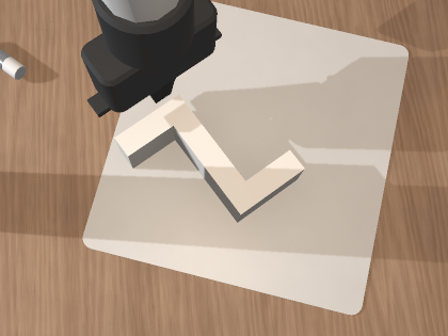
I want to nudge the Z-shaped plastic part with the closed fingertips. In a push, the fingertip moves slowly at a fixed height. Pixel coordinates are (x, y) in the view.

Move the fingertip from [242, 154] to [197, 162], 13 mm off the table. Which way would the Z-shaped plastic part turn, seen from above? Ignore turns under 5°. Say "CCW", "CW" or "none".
none
